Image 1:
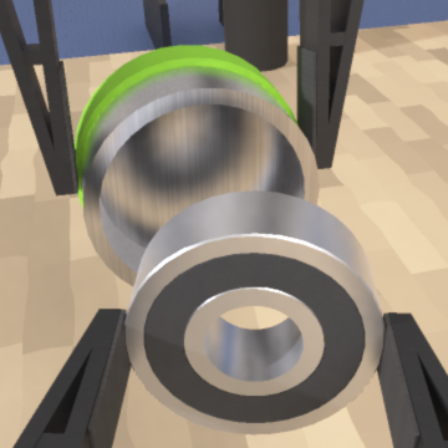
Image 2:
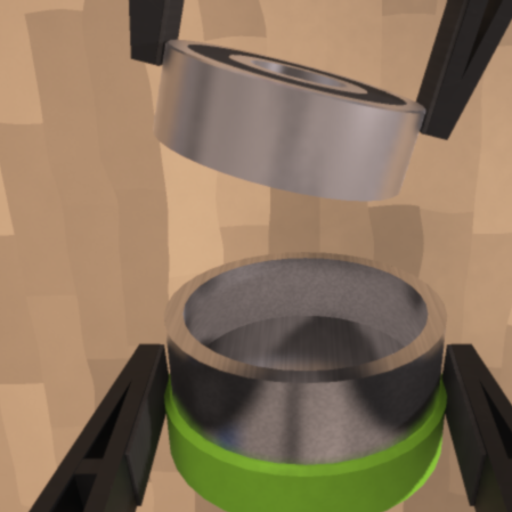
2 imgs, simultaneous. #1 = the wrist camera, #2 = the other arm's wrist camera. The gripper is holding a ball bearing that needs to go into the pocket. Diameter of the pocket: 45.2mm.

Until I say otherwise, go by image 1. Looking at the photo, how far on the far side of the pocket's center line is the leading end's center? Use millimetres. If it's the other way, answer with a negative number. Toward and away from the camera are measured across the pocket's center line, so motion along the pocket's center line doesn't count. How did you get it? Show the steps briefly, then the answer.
Image 1: leading end at (254, 294), pocket at (205, 203)
Image 2: leading end at (280, 155), pocket at (305, 304)
Let g be the gap along the axis, d the offset away from image 1's camera, and s the offset to the right in image 1
s ≈ 2.5 mm
In image 1 it looks 19.4 mm out along the axis: 0.49 g + 0.87 d - 0.02 s = 19.4
In image 2 it looks 26.6 mm out along the axis: 0.89 g + 0.43 d - 0.14 s = 26.6
Solving: g = 26.8 mm, d = 7.3 mm
Answer: 7.3
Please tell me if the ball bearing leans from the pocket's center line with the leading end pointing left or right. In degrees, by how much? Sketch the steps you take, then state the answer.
Leading end at (254, 294)
10 mm back along its center line: (254, 328)
If it were straight, that would be at (267, 326)
The difference has a component of 13.4 px left
At about 5.65 px/mm, that's 13.4 / 5.65 = 2.4 mm
Its tail end leans asin(2.4 / 10) = 14° that way, so its leading end points right
Answer: right, 14 degrees
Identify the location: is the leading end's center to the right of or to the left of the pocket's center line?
right
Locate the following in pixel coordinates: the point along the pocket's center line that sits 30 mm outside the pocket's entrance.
(234, 280)
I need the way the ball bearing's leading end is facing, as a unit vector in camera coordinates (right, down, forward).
[0.02, -0.51, 0.86]
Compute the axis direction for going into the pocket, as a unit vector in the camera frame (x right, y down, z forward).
[-0.22, -0.49, 0.85]
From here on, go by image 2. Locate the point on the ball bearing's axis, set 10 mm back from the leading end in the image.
(293, 99)
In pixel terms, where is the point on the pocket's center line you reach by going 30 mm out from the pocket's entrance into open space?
(305, 144)
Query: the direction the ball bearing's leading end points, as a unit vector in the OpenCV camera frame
[-0.24, 0.89, 0.38]
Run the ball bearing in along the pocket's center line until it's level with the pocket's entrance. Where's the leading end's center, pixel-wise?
(282, 289)
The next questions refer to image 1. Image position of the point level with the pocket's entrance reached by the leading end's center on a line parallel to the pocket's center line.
(226, 226)
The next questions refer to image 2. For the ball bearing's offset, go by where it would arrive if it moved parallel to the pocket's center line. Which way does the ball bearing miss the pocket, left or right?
left
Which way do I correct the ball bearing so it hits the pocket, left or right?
right
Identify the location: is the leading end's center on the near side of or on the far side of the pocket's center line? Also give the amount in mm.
far side, 6.4 mm
